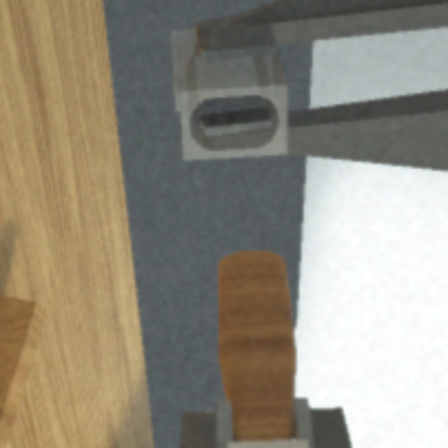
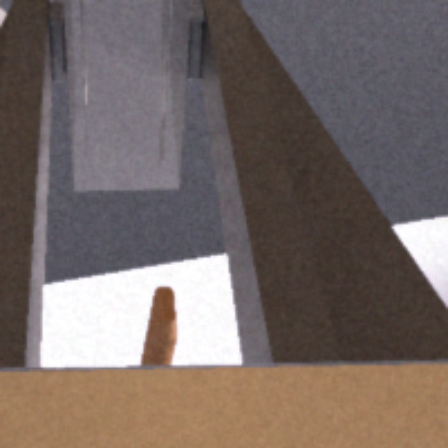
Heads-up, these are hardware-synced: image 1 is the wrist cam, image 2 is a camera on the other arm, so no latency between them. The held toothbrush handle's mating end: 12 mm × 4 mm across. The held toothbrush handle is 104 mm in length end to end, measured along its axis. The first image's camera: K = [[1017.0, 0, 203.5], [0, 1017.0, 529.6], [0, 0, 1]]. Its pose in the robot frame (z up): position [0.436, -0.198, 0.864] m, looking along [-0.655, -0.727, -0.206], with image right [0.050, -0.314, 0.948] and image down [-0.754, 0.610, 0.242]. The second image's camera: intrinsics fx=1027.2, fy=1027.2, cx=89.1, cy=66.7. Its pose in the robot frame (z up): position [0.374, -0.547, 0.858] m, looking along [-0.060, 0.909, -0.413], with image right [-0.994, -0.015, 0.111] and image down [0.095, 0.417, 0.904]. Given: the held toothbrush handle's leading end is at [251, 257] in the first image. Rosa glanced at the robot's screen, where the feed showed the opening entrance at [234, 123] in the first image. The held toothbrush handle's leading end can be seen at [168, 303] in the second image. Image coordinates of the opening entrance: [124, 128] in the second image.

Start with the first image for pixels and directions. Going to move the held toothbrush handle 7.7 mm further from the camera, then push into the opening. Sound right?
No. That move goes the wrong way. Swing the held toothbrush handle's back end 5° further from the camera, pivoting on its leading end. Move the held toothbrush handle 7.7 mm nearer to the camera. Then slide it straight in.
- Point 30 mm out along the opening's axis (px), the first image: [242, 179]
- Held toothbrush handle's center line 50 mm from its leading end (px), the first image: [260, 392]
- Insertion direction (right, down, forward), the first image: [-0.03, -0.66, 0.75]
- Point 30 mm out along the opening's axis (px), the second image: [124, 248]
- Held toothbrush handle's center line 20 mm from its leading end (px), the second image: [156, 356]
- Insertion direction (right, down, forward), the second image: [-0.02, -0.70, -0.71]
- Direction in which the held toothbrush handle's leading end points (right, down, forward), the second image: [0.05, -0.67, -0.74]
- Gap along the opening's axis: 46.5 mm
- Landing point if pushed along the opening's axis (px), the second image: [177, 129]
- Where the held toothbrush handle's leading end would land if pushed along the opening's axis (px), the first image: [237, 159]
